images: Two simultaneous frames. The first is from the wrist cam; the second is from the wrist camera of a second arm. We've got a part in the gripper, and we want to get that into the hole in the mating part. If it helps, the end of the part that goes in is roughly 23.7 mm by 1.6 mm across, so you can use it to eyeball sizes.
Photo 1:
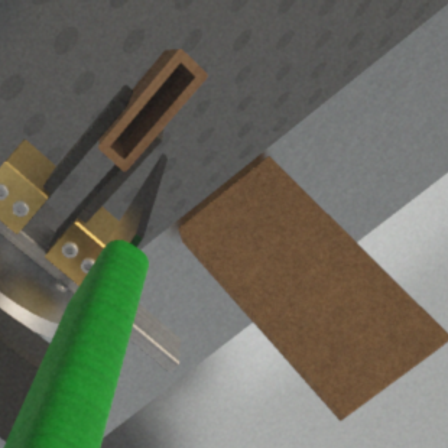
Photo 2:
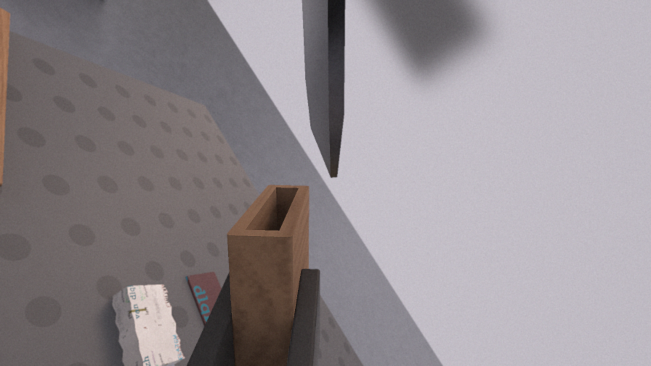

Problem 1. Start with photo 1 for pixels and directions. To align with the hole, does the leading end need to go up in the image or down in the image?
Up

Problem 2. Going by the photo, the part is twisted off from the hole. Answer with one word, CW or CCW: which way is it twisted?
CCW

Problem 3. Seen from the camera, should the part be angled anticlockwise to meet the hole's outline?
No

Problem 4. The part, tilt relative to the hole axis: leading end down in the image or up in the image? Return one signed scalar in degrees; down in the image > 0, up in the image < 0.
-9

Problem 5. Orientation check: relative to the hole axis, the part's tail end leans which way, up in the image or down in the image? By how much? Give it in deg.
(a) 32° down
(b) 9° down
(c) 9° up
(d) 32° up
b
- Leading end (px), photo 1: (142,186)
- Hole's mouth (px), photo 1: (151,112)
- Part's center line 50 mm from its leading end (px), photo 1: (111,273)
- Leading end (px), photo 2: (321,148)
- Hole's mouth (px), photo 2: (277,204)
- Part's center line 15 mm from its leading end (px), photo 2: (318,37)
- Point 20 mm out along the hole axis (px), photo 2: (275,102)
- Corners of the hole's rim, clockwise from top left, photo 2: (276,187), (298,187), (279,230), (245,229)
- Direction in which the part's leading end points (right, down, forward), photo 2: [0.02, 0.89, 0.45]
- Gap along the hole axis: 13 mm
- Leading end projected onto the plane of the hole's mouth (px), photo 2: (320,233)
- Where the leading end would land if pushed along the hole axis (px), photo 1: (140,177)

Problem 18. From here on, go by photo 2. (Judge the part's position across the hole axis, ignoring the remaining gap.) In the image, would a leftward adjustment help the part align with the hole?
Yes

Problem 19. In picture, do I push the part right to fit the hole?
No
